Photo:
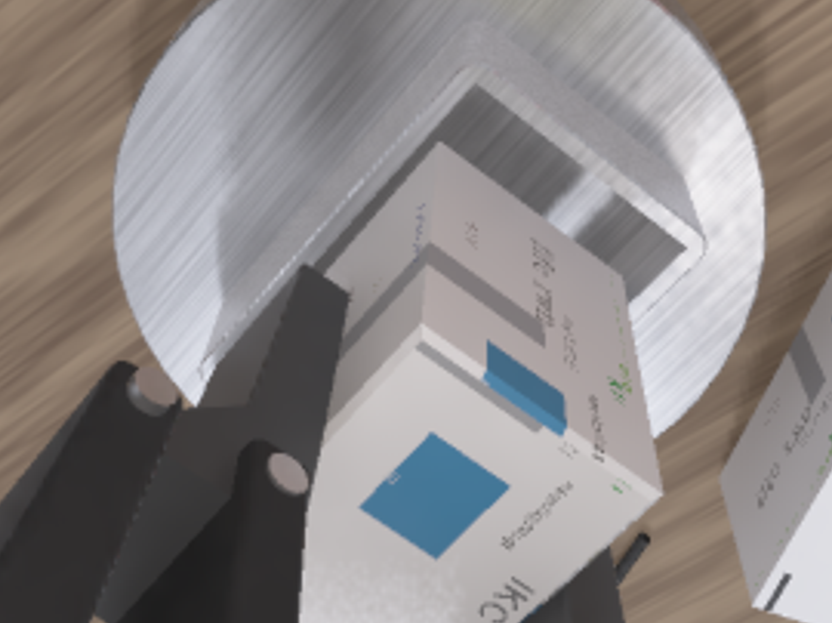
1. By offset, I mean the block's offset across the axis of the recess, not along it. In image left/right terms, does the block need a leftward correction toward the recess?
No
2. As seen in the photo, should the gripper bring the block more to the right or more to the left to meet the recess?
It should bring it more to the right.
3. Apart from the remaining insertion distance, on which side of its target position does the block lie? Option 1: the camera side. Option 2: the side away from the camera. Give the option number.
2
